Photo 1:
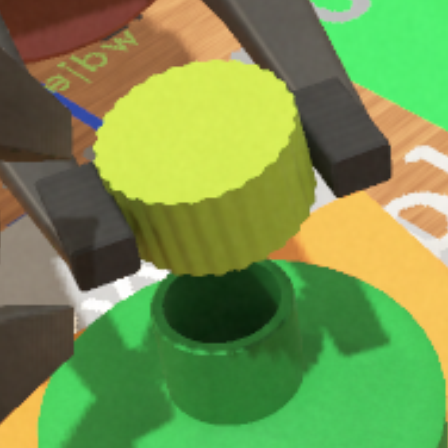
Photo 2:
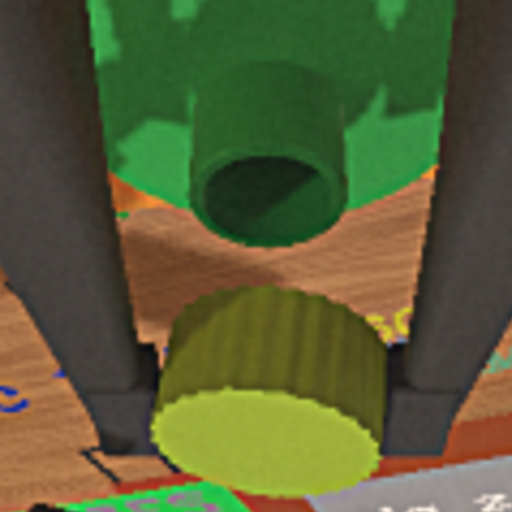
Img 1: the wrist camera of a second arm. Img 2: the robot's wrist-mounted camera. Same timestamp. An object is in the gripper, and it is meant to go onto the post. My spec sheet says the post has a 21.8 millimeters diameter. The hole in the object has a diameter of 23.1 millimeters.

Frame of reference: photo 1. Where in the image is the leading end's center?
(219, 201)

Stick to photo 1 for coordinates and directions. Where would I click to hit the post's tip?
(221, 299)

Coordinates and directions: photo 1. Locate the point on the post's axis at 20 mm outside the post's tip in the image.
(203, 199)

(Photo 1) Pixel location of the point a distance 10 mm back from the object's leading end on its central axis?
(201, 149)

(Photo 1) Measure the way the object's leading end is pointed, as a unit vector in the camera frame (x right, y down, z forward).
[0.19, 0.66, 0.73]

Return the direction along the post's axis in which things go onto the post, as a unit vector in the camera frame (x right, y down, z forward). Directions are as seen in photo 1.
[0.08, 0.71, 0.69]

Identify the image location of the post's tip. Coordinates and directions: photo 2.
(268, 200)

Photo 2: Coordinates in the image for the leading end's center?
(278, 349)

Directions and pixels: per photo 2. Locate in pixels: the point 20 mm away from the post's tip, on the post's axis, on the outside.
(267, 324)

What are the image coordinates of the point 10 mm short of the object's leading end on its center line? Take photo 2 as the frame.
(268, 420)

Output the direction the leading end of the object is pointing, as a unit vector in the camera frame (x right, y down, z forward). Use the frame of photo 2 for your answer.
[0.12, -0.87, 0.49]

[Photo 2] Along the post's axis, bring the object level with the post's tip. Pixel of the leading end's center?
(278, 216)

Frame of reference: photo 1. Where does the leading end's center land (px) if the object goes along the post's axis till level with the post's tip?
(238, 310)

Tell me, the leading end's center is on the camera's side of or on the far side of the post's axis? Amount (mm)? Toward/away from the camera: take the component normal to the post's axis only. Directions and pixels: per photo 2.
3.3 mm to the far side

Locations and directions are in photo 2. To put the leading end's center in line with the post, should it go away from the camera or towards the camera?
Towards

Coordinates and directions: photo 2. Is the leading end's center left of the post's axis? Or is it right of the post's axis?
Right

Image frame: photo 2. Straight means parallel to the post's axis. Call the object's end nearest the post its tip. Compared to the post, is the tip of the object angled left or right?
Right.

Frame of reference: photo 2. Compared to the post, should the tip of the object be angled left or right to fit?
Left.
